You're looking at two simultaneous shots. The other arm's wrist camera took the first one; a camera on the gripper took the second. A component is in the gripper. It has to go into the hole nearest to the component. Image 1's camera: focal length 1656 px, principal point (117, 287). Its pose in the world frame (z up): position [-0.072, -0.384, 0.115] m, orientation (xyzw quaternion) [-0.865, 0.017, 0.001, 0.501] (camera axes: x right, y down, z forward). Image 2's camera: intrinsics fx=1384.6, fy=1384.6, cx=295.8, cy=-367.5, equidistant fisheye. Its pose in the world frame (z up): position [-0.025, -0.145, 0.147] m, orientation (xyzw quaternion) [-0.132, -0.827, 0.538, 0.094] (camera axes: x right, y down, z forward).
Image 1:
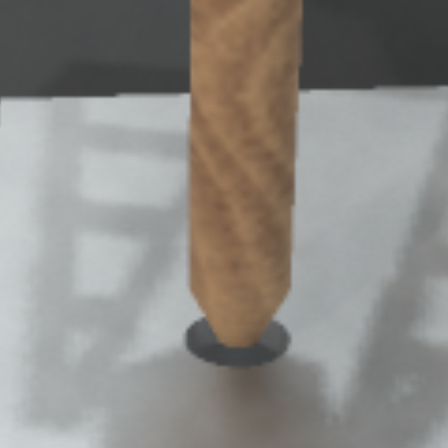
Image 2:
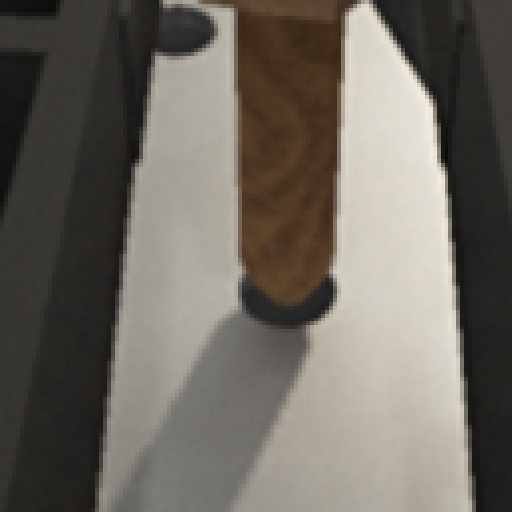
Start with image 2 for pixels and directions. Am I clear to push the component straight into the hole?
Yes. It's lined up and straight, so guide it straight in.
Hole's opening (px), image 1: (237, 338)
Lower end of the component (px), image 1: (238, 337)
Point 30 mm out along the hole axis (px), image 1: (242, 69)
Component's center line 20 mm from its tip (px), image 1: (242, 163)
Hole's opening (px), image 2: (288, 290)
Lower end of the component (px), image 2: (287, 290)
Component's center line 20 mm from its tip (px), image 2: (288, 166)
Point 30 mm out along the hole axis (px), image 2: (291, 96)
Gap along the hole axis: 0 mm
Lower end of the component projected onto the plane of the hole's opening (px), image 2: (287, 291)
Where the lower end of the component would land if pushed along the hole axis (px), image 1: (238, 338)
